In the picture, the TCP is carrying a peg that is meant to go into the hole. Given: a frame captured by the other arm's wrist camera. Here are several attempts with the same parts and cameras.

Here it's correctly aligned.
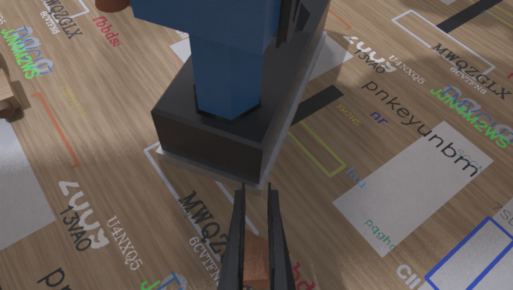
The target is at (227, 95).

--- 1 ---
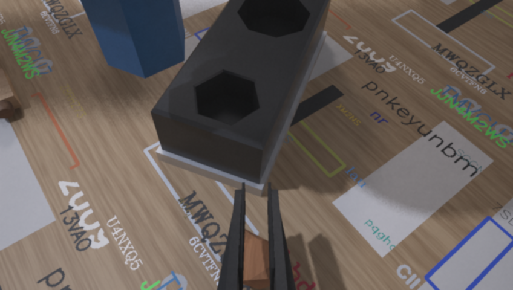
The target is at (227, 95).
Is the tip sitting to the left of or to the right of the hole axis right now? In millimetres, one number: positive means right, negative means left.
-27

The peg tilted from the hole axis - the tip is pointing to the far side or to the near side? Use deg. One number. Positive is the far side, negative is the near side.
-1

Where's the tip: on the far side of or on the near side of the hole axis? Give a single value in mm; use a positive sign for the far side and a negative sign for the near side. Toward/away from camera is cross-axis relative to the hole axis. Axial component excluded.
-1

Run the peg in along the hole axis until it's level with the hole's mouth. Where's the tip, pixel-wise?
(162, 105)

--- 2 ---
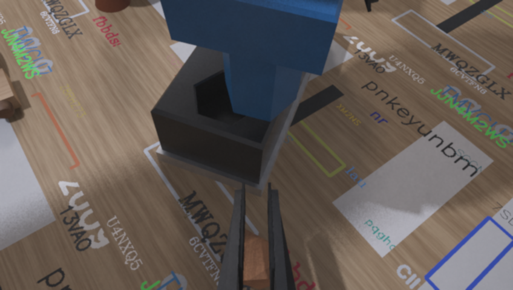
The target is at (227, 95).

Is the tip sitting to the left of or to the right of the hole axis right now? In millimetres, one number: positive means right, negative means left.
+14

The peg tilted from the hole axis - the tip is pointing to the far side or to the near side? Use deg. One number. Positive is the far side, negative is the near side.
+9

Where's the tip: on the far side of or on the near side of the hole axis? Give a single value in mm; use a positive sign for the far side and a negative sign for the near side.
-6

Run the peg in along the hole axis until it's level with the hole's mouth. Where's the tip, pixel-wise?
(259, 107)

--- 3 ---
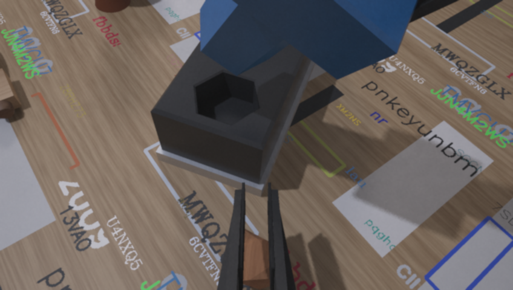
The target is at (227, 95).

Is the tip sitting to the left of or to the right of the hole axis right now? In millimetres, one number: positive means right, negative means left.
+3

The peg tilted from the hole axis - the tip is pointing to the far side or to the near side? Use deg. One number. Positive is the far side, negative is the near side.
+27

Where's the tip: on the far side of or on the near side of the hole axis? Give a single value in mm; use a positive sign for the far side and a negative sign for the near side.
-1

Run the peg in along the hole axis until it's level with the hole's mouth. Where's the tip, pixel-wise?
(234, 97)
